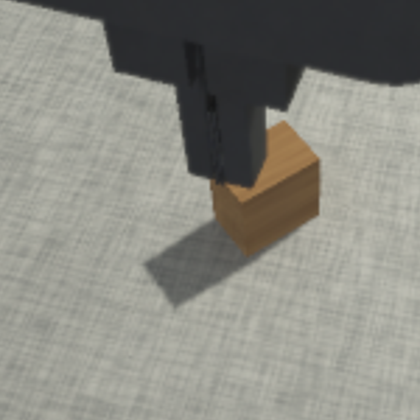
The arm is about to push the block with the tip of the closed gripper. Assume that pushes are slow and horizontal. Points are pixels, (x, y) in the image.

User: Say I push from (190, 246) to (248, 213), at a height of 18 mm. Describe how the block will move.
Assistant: It slides, and turns counterclockwise by about 25° (seen from above).
